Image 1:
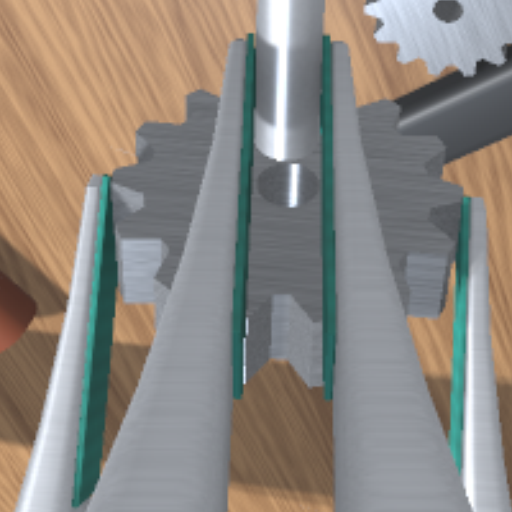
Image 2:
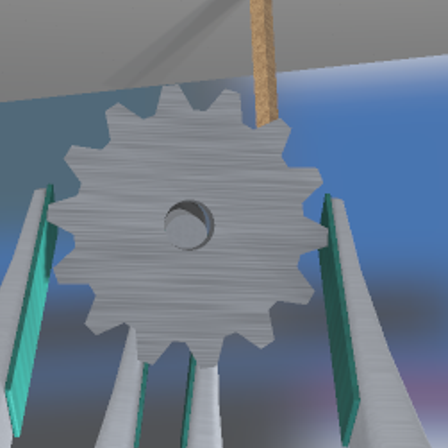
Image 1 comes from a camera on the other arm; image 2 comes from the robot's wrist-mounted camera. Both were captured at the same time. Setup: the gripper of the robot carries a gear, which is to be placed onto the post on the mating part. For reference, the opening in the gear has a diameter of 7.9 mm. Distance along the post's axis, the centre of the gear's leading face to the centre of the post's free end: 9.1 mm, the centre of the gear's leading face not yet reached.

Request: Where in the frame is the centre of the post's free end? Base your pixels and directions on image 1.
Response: x=286, y=139
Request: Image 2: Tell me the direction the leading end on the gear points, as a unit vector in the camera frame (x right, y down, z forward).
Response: [-0.05, 0.06, 1.00]
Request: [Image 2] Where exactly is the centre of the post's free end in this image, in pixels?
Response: x=186, y=235
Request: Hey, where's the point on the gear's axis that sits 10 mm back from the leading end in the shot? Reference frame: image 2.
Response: x=189, y=225
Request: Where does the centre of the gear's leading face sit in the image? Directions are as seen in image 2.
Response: x=186, y=224
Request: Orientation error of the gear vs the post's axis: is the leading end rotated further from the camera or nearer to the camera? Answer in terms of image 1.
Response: nearer
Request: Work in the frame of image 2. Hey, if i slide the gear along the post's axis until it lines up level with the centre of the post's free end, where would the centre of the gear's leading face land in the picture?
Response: x=185, y=223
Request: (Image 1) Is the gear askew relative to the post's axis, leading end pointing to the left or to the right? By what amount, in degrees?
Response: right, 0.5 degrees
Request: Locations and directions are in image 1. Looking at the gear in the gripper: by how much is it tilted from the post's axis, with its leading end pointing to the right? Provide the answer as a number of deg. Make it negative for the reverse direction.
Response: 0.5
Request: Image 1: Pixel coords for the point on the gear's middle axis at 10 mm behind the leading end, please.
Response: x=285, y=240
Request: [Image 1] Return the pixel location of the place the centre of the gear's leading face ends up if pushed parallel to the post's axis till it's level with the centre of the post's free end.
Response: x=290, y=128
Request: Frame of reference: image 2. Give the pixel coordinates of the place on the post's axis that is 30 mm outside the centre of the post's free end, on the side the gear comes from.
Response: x=191, y=245
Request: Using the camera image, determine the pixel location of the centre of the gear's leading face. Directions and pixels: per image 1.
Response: x=288, y=184
